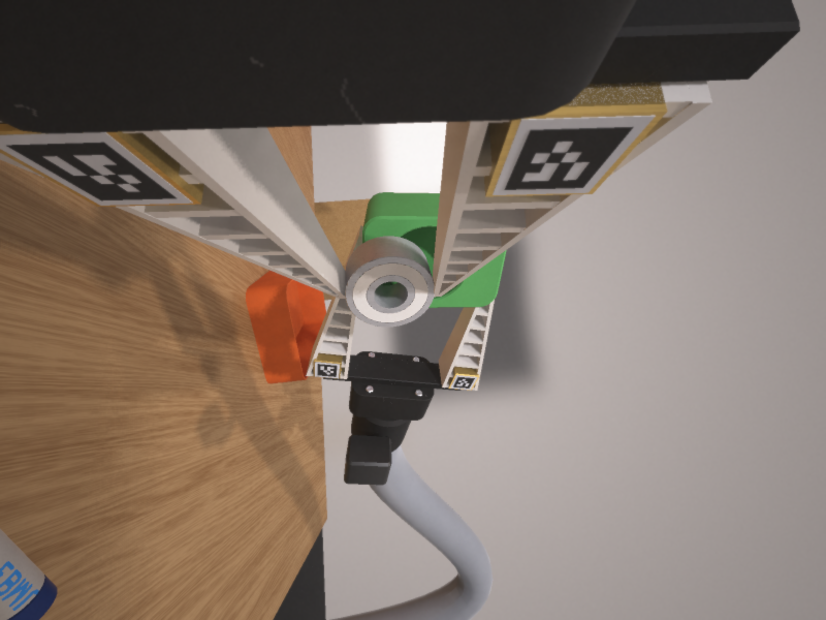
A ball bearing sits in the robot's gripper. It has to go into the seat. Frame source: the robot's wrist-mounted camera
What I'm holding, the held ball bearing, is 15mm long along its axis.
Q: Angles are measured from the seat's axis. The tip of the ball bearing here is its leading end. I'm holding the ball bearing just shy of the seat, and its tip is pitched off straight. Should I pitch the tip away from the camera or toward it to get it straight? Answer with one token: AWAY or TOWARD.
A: AWAY

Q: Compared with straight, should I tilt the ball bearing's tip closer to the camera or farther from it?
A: Farther from the camera.

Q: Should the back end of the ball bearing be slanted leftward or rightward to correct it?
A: It should be slanted leftward.

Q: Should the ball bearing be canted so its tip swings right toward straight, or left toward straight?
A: Right

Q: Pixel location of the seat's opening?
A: [427, 266]

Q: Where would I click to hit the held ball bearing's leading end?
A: [387, 273]

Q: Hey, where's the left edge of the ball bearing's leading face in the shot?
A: [346, 278]

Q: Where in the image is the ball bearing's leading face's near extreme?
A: [383, 236]

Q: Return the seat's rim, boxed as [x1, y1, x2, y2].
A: [386, 227, 467, 300]

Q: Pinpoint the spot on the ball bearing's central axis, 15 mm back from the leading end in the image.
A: [390, 294]

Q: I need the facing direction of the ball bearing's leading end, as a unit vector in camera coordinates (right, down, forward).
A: [-0.14, -0.66, 0.74]

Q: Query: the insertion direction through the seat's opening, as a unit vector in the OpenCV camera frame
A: [-0.05, -0.58, 0.81]

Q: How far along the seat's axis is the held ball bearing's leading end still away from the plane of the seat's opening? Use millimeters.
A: 4.0 mm

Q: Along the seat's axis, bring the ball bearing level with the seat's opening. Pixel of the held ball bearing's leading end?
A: [387, 268]

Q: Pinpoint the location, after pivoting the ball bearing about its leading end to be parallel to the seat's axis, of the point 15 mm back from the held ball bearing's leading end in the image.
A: [387, 291]

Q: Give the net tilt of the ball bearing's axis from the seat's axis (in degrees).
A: 8°
